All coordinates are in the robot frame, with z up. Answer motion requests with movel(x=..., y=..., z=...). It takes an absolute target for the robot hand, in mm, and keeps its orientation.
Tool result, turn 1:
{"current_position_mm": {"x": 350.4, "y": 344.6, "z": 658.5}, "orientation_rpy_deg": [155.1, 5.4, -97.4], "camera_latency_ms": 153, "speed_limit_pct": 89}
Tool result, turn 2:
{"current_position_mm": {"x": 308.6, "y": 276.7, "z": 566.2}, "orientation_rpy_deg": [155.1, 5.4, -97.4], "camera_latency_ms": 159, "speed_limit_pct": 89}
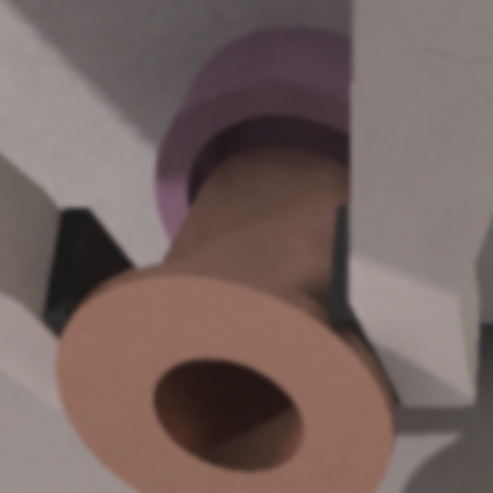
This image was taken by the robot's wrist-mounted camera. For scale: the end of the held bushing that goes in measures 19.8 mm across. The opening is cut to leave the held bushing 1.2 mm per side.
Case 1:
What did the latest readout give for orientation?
[155.1, 5.4, -97.4]
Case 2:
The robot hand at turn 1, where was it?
{"x": 350.4, "y": 344.6, "z": 658.5}
